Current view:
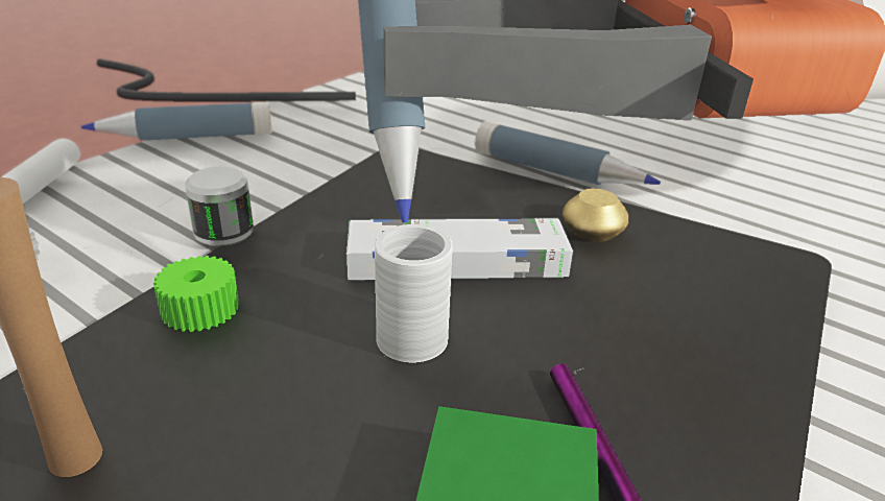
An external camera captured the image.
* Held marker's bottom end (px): x=404, y=222
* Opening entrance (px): x=413, y=243
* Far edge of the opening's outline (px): x=413, y=227
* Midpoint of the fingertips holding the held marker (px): x=379, y=45
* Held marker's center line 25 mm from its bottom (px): x=398, y=147
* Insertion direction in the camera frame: [-0.03, 0.85, 0.53]
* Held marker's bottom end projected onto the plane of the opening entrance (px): x=404, y=244
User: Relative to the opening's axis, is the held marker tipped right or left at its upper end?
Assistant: Left
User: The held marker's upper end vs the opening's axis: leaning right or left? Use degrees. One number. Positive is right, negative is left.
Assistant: -5.3
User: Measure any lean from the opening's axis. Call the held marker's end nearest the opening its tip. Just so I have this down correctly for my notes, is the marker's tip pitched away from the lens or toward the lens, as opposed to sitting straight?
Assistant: Toward
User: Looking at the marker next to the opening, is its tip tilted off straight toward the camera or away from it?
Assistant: Its tip is tilted off toward the camera.
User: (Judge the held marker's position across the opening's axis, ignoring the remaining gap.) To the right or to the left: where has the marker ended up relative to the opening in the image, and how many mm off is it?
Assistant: To the left, 3.0 mm
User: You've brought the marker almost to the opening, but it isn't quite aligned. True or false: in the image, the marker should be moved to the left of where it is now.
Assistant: False
